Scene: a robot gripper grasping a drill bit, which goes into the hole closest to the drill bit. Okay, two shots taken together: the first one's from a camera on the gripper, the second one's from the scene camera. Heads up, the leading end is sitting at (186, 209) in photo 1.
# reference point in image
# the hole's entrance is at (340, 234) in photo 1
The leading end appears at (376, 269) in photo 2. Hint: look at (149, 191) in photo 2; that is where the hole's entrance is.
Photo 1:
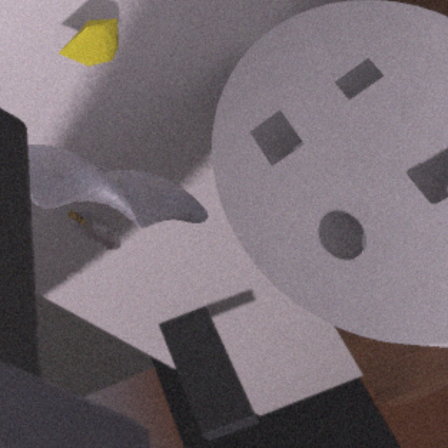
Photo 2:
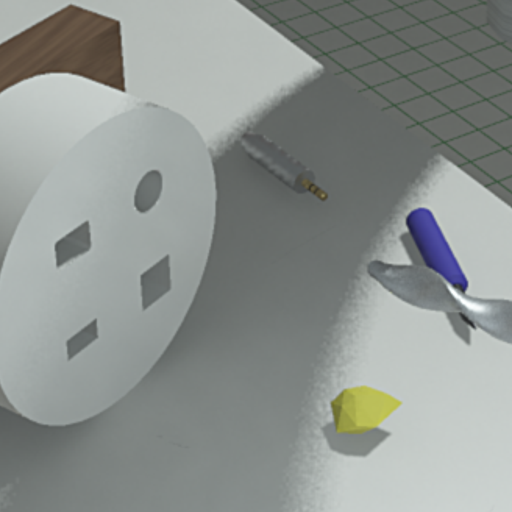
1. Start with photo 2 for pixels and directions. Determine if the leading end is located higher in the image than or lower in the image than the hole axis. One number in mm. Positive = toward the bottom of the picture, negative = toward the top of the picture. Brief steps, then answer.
Leading end at (376, 269), hole at (149, 191)
Gap along the axis ≈ 88.3 mm
Pushed straight in, it lands at (148, 179)
Its miss has a component of 10.4 px toward the top of the picture
Scale that way ≈ 3.09 px/mm
Offset = 10.4 / 3.09 = 3.4 mm
Final answer: -3.4
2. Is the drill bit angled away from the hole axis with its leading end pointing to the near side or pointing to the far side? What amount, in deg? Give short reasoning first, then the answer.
If it were straight, the drill bit would be seen about 64° from end-on
It's seen about 64° from end-on
Its rear end leans 64 - 64 = 0°
Final answer: 0°
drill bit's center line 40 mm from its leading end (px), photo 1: (75, 183)
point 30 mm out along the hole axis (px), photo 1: (294, 222)
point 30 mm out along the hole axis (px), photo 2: (223, 220)
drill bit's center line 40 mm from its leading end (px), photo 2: (489, 313)
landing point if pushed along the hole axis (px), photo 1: (350, 248)
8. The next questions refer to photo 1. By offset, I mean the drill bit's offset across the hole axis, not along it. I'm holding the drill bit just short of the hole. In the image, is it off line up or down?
down
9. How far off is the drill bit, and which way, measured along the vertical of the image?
3.4 mm toward the bottom
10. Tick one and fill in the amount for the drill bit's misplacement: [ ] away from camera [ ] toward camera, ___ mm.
Toward camera, 3.0 mm
